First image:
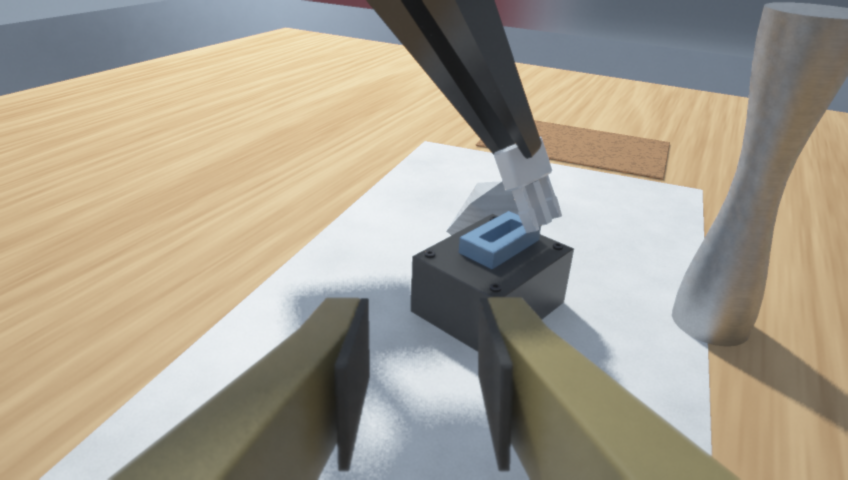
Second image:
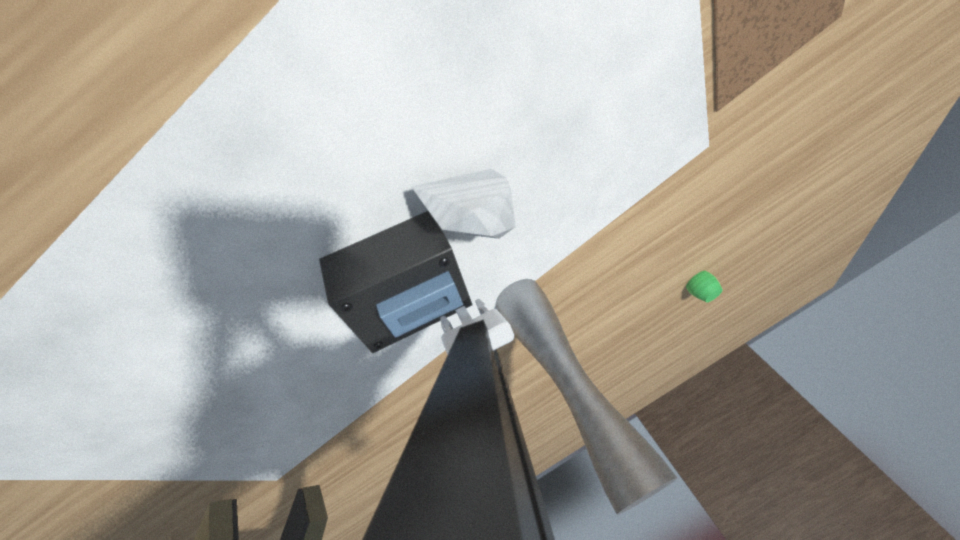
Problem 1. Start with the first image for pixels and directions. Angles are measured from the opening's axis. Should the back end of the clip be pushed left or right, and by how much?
Right, 26°

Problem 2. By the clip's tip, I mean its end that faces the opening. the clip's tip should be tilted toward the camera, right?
no

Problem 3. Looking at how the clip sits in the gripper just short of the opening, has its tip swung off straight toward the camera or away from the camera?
Its tip has swung 18° toward the camera.

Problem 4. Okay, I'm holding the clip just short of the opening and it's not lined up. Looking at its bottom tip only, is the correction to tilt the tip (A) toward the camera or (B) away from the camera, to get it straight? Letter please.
B

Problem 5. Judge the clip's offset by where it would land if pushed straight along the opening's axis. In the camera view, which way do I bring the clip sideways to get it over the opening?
To the left

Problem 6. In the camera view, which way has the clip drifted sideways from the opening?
To the right

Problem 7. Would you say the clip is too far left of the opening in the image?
No

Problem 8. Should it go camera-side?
Yes.
